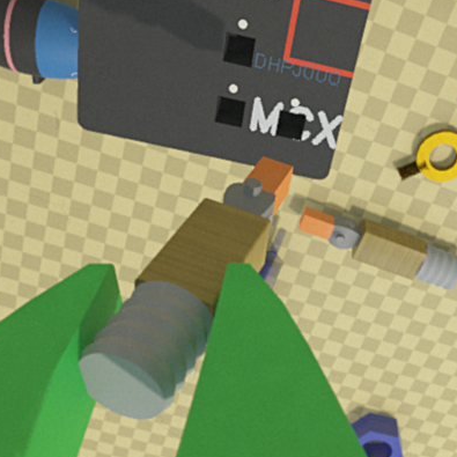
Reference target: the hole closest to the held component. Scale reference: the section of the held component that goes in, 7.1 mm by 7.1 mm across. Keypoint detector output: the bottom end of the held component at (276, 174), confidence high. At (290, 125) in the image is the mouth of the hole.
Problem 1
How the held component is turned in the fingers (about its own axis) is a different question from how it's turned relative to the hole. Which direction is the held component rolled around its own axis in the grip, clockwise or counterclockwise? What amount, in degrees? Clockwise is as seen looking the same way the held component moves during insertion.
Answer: Clockwise, 12 degrees
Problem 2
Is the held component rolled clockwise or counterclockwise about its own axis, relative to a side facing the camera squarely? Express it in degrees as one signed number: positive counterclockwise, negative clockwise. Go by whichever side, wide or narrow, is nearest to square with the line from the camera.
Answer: +23
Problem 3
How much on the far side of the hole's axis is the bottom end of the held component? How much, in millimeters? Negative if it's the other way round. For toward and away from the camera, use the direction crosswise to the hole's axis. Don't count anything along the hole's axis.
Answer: -4
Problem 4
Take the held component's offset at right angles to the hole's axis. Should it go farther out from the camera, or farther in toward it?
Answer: Farther out from the camera, 4 mm.
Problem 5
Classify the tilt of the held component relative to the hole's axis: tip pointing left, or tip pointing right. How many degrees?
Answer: Right, 15 degrees
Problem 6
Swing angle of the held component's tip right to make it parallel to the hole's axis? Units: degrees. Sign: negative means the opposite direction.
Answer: -15
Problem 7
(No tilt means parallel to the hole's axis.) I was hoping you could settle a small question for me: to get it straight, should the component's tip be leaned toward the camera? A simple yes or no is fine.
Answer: No
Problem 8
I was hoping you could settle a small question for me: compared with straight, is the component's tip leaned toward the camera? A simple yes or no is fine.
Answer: Yes
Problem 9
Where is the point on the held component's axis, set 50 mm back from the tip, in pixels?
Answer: (177, 309)
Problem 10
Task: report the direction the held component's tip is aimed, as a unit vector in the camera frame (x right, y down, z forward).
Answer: [0.28, -0.62, 0.74]
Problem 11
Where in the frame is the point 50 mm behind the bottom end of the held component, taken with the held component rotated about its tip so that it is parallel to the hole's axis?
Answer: (255, 304)
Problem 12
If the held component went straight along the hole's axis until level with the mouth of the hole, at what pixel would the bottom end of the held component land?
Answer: (286, 111)
